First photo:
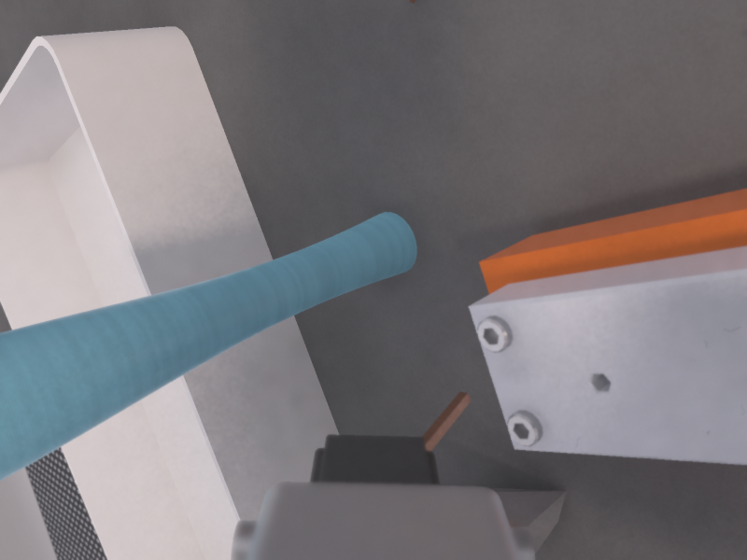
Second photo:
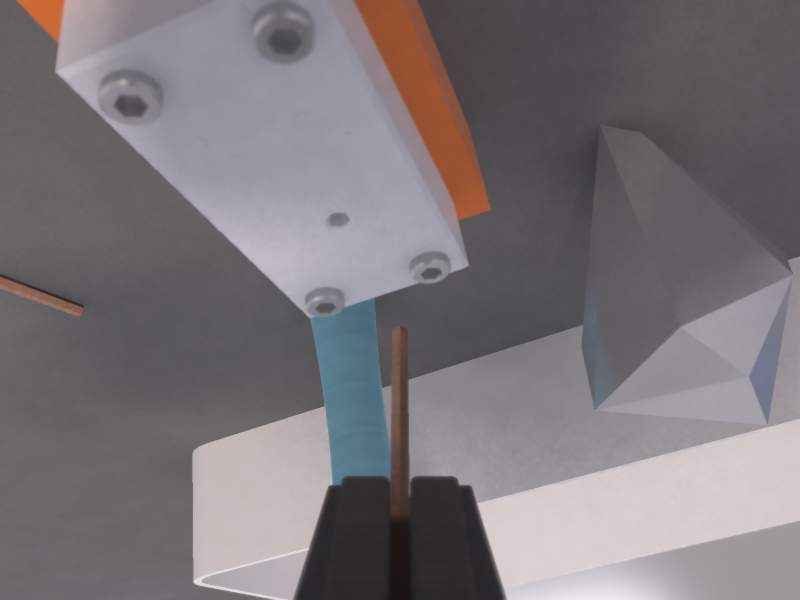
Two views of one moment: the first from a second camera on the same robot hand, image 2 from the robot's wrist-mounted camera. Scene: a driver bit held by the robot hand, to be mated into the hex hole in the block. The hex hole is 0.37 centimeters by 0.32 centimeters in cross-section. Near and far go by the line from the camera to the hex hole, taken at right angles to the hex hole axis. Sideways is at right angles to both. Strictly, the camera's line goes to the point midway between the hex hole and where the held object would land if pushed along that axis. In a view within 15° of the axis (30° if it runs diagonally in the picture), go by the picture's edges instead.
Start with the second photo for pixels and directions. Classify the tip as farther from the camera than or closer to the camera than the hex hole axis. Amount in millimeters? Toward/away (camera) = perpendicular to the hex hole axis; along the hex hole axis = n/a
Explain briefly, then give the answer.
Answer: The second photo: tip at (399, 331), hex hole at (338, 221)
The first photo: tip at (463, 398), hex hole at (600, 383)
Let g be the gap along the axis, d the offset away from the second photo's camera, and s the offset to the right in the second photo
s ≈ 6.8 mm
In the second photo it looks 19.7 mm out along the axis: 0.79 g + 0.61 d - 0.02 s = 19.7
In the first photo it looks -13.9 mm across the axis (down is positive): -0.77 d + 0.64 s = -13.9
Solving: g = 6.8 mm, d = 23.7 mm
So: Farther, 23.7 mm

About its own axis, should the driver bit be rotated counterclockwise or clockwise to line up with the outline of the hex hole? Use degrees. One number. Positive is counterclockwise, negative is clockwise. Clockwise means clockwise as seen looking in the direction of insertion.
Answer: 21

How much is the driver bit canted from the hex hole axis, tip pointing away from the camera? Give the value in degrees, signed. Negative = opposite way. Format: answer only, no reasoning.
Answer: 20

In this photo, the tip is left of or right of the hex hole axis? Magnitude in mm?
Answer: Right, 6.8 mm

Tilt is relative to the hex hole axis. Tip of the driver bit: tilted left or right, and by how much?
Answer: Right by 7°

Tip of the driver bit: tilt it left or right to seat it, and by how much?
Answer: Left by 7°
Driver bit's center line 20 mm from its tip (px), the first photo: (426, 444)
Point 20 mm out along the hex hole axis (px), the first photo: (536, 438)
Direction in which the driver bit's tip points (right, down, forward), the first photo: [0.42, -0.22, 0.88]
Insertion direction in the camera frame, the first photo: [0.69, -0.31, 0.65]
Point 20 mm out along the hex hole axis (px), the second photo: (354, 341)
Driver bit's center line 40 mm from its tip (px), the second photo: (399, 542)
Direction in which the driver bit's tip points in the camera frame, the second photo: [0.00, -0.64, 0.77]
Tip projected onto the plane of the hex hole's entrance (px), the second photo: (394, 298)
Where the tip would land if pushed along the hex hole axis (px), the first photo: (484, 383)
